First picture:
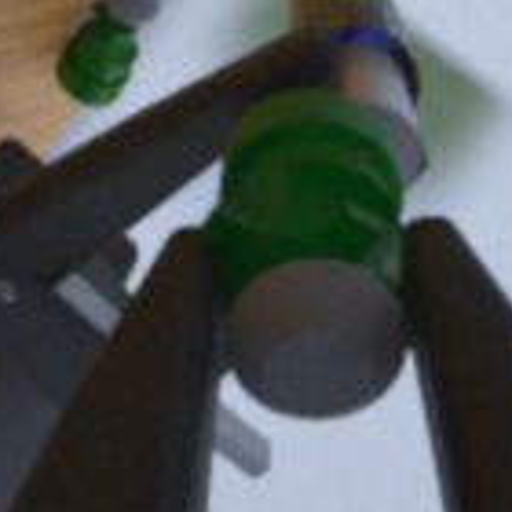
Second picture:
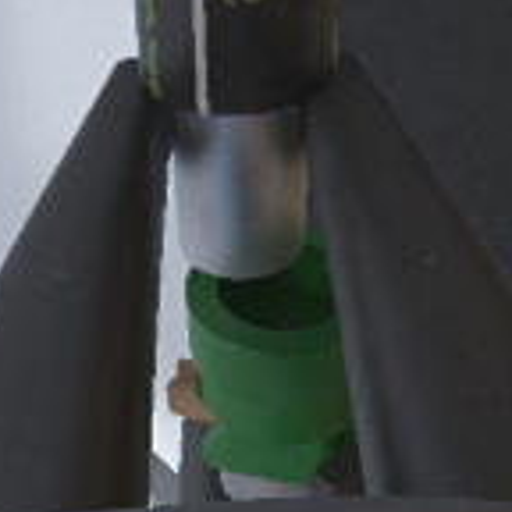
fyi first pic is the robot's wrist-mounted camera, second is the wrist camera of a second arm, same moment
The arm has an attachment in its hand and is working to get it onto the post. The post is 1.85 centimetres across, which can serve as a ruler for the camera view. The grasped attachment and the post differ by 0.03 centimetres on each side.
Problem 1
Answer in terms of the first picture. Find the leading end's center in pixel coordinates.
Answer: (309, 167)
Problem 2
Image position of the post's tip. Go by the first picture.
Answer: (366, 156)
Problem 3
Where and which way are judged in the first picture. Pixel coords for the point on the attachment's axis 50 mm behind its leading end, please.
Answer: (318, 369)
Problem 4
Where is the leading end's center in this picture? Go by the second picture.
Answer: (284, 283)
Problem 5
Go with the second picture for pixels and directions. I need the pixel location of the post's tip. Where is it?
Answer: (241, 236)
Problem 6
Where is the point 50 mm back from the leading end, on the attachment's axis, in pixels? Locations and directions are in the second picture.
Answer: (284, 481)
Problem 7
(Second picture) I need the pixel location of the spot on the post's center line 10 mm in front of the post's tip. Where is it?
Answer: (243, 286)
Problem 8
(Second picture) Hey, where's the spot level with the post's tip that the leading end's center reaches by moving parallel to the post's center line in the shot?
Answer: (284, 269)
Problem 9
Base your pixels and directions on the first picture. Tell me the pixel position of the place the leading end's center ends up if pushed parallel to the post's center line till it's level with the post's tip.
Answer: (308, 160)
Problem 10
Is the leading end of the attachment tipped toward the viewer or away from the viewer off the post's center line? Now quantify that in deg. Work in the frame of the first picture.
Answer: 0°
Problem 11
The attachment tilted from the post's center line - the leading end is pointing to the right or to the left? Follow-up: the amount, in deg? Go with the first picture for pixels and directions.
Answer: 0°
